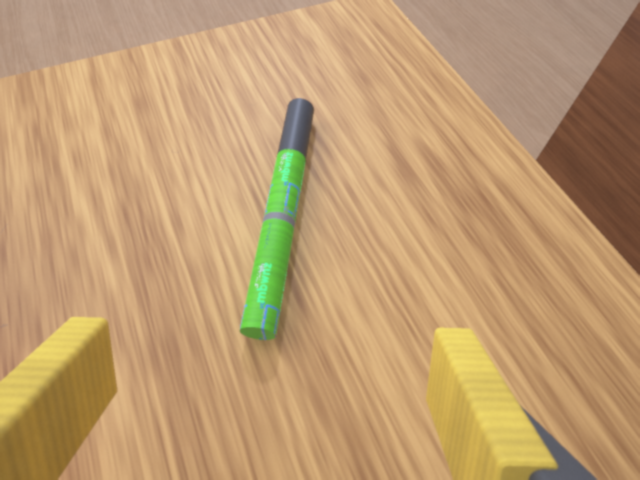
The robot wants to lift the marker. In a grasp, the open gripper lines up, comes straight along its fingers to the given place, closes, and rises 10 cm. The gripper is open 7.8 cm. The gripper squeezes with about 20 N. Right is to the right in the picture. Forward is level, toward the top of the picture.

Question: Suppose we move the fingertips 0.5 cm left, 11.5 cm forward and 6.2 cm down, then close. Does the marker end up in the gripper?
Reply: No
